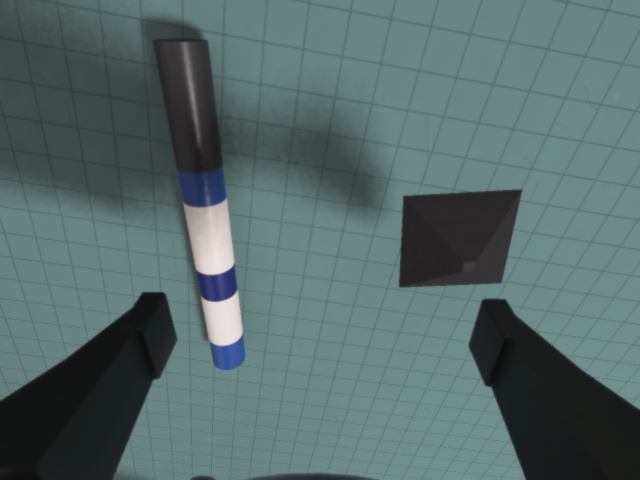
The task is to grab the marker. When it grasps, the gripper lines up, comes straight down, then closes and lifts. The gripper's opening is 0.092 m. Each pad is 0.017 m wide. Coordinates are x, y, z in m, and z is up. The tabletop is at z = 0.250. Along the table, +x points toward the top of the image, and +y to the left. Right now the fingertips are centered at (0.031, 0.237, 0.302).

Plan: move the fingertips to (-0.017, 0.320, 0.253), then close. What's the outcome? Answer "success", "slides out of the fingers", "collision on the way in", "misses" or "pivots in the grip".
success
